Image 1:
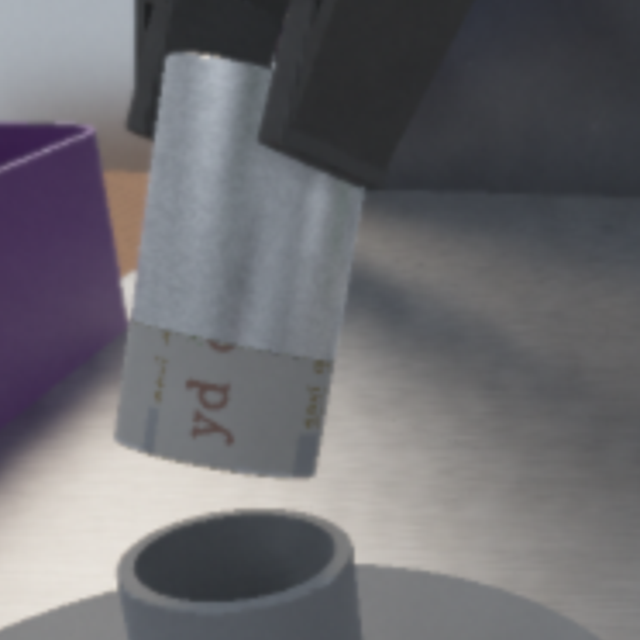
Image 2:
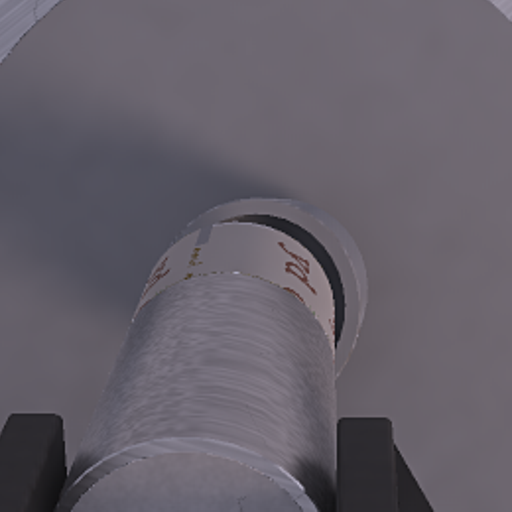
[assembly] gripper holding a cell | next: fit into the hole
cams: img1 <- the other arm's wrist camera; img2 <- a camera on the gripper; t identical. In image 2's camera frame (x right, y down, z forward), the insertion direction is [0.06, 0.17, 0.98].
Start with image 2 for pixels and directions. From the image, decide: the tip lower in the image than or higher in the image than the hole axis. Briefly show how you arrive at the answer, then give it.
Tip at (238, 311), hole at (254, 306)
Gap along the axis ≈ 18.6 mm
Pushed straight in, it lands at (254, 300)
Its miss has a component of 5.9 px toward the top of the picture
Scale that way ≈ 5.41 px/mm
Offset = 5.9 / 5.41 = 1.1 mm
=> Higher

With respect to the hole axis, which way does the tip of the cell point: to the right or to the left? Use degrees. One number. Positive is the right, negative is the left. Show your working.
Tip at (238, 311)
30 mm back along its center line: (219, 411)
If it were straight, that would be at (205, 334)
The difference has a component of 13.4 px to the right
At about 6.96 px/mm, that's 13.4 / 6.96 = 1.9 mm
Its rear end leans asin(1.9 / 30) = 4° that way, so its tip points to the left
=> -4

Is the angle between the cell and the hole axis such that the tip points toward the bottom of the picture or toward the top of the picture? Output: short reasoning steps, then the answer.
Tip at (238, 311)
30 mm back along its center line: (219, 411)
If it were straight, that would be at (205, 334)
The difference has a component of 79.5 px toward the bottom of the picture
At about 7.35 px/mm, that's 79.5 / 7.35 = 10.8 mm
Its rear end leans asin(10.8 / 30) = 21° that way, so its tip points toward the top of the picture
=> Up
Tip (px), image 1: (216, 458)
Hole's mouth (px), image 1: (236, 555)
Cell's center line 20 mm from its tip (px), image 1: (235, 340)
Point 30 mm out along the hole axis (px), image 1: (212, 392)
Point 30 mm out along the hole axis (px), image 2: (227, 325)
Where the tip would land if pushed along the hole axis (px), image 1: (231, 557)
